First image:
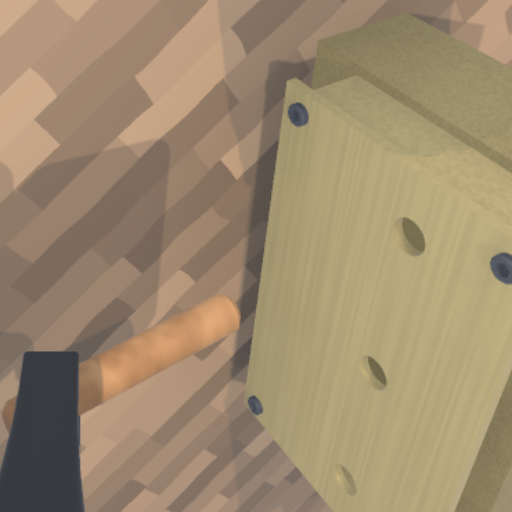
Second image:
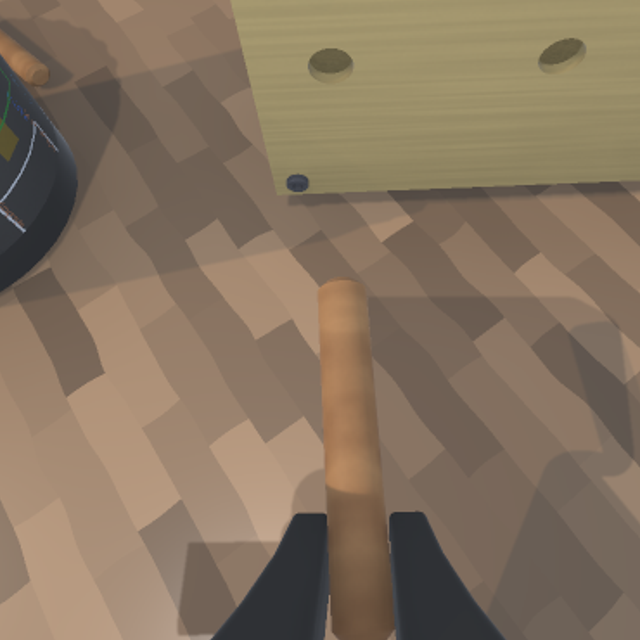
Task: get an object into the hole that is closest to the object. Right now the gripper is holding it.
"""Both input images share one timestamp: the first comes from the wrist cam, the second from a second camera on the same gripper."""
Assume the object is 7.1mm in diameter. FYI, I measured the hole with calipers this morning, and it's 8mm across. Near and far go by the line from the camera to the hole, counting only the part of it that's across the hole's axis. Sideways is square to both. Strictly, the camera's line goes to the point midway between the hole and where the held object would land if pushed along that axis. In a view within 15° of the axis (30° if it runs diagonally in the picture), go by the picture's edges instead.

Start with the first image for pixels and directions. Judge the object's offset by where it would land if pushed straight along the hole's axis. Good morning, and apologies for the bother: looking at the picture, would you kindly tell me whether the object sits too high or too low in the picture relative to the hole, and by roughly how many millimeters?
Too high, by 1 mm
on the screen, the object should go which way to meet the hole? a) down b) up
a
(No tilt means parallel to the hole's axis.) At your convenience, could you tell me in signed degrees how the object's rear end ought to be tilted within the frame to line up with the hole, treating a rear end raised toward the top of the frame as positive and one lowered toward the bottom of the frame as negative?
+3°
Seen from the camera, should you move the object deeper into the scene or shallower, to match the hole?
Shallower
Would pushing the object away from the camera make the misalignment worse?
Yes
